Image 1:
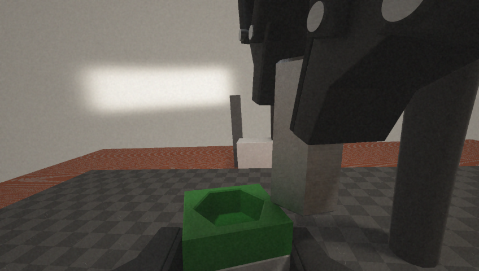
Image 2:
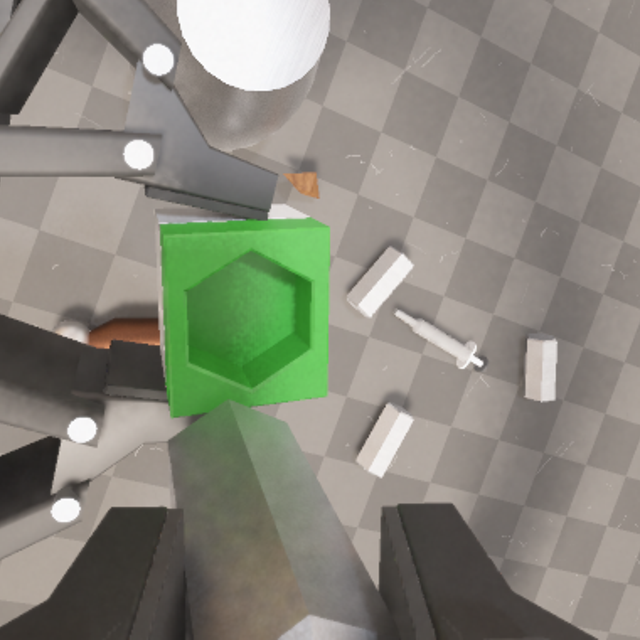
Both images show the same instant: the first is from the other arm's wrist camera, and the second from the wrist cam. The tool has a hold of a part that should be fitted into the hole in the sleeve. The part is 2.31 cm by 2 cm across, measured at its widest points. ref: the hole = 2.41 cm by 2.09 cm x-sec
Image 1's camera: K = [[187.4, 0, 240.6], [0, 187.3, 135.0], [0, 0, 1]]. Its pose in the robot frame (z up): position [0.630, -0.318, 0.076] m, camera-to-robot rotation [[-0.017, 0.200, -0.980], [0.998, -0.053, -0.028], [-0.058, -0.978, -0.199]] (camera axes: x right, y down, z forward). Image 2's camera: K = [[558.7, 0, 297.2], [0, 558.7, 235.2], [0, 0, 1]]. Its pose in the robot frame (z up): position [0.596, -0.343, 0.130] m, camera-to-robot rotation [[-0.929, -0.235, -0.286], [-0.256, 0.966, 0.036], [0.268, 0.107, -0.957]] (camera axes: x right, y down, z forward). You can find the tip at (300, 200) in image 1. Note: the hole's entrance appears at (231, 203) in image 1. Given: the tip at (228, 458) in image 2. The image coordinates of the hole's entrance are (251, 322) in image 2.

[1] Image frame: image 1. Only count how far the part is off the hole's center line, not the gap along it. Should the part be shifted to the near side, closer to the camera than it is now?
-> Yes

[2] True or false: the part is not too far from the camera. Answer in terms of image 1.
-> False

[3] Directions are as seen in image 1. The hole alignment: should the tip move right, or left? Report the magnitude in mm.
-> left, 23 mm

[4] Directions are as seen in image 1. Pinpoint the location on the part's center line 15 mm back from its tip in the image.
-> (303, 158)

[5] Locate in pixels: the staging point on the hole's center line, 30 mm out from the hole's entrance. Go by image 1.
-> (231, 114)

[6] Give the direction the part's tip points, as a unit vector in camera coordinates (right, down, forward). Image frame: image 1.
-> [-0.01, 0.99, 0.16]

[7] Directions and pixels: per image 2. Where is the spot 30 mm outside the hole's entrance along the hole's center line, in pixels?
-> (307, 408)

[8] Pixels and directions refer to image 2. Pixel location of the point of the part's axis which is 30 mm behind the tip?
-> (271, 598)

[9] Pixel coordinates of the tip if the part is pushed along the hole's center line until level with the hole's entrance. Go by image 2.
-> (227, 456)

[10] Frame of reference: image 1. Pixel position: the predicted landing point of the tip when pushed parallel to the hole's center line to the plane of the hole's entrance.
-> (300, 201)

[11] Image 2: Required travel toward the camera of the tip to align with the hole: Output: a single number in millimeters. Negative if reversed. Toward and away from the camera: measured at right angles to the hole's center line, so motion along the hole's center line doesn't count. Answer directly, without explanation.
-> 21

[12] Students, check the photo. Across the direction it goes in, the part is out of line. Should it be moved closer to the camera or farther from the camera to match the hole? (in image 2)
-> Closer
